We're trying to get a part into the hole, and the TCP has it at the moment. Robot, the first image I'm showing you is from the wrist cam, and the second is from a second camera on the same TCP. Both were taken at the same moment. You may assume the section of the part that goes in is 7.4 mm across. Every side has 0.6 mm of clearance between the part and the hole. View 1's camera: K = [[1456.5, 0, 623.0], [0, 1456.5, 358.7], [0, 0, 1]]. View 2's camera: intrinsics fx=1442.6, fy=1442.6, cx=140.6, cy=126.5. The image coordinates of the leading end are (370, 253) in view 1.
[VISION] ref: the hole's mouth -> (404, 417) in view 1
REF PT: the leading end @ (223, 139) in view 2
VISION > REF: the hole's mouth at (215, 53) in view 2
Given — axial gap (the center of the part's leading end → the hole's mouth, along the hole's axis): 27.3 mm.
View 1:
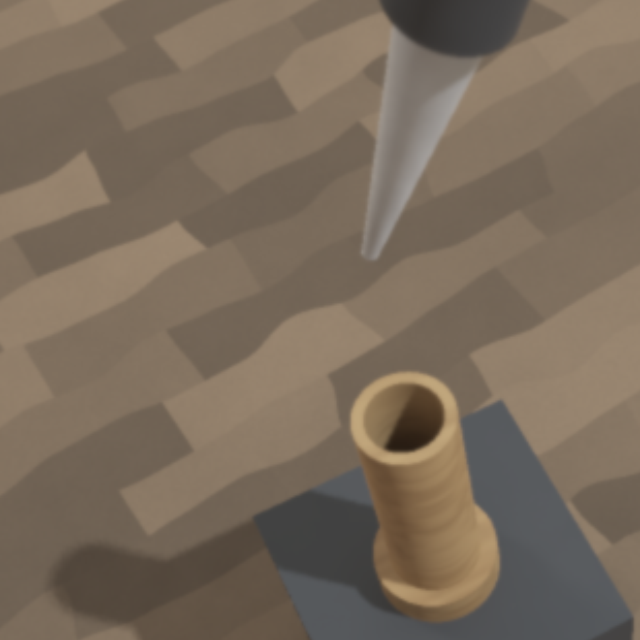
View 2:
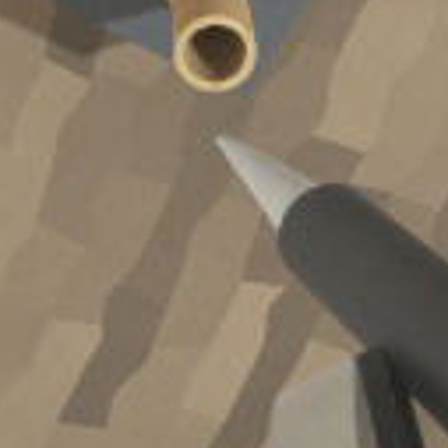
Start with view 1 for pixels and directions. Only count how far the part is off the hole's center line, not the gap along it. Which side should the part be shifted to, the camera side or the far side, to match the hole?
The camera side, 0.8 mm.
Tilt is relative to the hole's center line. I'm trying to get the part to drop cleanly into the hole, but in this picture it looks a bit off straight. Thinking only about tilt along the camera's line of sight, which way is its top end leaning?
Toward the camera
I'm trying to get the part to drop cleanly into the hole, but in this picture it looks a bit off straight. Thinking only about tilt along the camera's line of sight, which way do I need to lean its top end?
Away from the camera
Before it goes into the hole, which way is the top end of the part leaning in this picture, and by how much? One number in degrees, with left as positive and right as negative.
-17°
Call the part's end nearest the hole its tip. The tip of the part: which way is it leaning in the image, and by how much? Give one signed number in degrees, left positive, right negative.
17°
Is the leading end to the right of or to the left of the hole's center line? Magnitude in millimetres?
Right, 0.4 mm
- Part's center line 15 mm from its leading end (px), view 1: (403, 148)
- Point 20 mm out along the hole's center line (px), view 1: (378, 308)
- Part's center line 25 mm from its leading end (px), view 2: (301, 210)
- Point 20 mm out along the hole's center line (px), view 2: (222, 118)
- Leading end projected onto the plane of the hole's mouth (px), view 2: (212, 47)
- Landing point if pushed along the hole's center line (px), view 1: (406, 409)
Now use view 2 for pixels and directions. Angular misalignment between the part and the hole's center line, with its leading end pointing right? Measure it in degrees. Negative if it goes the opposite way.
-17
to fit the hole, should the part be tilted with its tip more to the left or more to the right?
right
